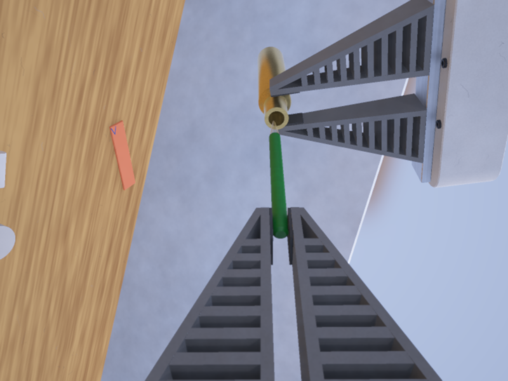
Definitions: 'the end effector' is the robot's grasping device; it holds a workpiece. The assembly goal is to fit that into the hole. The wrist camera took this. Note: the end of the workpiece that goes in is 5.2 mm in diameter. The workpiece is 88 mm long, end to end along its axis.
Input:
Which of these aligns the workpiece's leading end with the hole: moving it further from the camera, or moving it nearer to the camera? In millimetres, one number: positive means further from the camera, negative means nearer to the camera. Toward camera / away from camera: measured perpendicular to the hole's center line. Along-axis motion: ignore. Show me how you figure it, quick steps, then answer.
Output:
Tip at (273, 121), hole at (276, 118)
Gap along the axis ≈ 10.8 mm
Pushed straight in, it lands at (272, 113)
Its miss has a component of 5.9 px nearer to the camera
Scale that way ≈ 1.68 px/mm
Offset = 5.9 / 1.68 = 3.5 mm
=> 3.5
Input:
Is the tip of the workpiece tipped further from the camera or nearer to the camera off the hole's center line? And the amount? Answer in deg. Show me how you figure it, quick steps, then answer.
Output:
If it were straight, the workpiece would be seen about 26° from end-on
It's seen about 26° from end-on
Its rear end leans 26 - 26 = 0°
=> 0 deg
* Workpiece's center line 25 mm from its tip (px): (275, 145)
